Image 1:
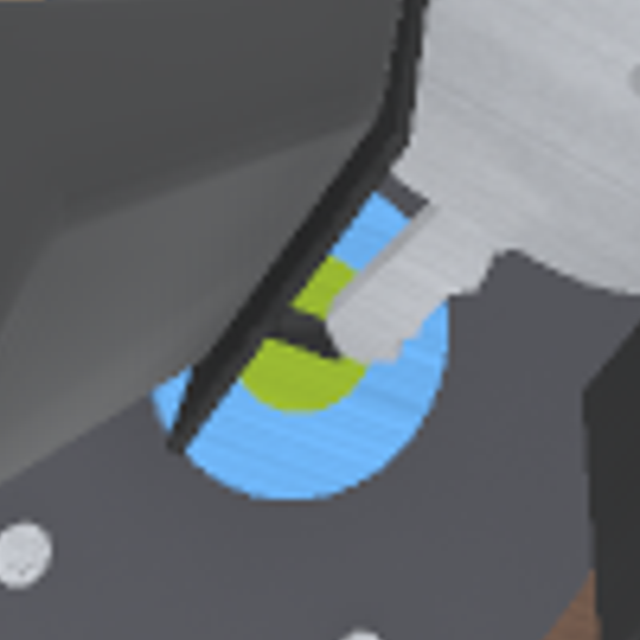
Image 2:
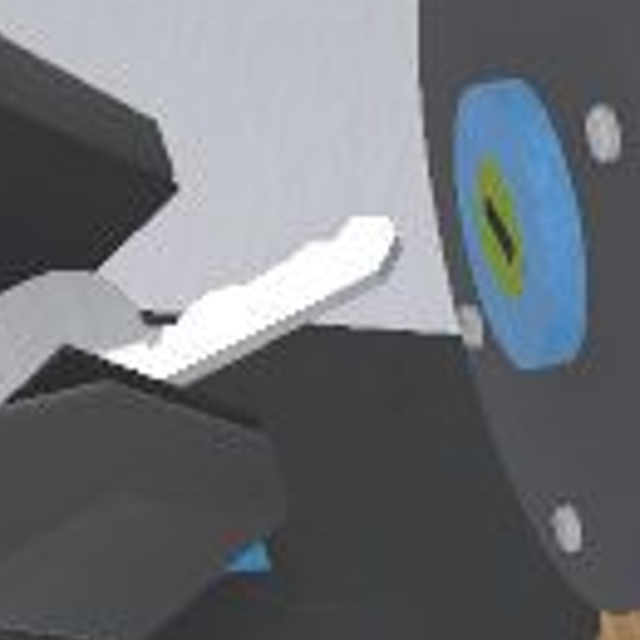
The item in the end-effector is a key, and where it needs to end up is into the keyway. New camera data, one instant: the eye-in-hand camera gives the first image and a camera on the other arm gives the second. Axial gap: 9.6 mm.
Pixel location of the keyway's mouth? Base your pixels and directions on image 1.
(304, 330)
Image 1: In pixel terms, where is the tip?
(354, 343)
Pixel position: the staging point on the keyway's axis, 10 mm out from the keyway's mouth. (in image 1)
(335, 330)
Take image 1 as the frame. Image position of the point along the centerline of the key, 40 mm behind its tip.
(600, 121)
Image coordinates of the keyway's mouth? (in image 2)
(499, 230)
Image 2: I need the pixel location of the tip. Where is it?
(396, 233)
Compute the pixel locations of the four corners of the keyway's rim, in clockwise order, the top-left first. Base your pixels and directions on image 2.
(486, 190), (514, 245), (513, 270), (485, 214)
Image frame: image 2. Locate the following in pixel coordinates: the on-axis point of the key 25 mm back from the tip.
(161, 352)
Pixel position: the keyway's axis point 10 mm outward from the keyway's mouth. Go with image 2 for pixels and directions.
(398, 251)
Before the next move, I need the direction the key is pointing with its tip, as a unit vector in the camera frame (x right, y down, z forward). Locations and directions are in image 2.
[0.90, -0.44, -0.09]
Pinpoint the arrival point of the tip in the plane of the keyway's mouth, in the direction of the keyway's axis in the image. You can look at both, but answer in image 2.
(492, 213)
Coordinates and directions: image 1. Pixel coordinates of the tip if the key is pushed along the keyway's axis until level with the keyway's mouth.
(323, 342)
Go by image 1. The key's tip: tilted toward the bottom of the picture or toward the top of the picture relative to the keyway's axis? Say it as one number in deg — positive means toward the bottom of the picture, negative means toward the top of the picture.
+20
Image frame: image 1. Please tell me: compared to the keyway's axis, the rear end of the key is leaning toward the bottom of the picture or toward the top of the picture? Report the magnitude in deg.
up, 20 degrees
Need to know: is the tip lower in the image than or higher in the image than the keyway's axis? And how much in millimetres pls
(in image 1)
lower, 1.0 mm
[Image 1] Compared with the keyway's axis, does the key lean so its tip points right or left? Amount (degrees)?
left, 7 degrees
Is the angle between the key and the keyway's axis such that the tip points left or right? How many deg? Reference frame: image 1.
left, 7 degrees
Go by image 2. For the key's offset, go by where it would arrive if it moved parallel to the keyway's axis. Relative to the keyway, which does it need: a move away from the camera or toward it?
toward
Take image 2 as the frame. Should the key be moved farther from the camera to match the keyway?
No
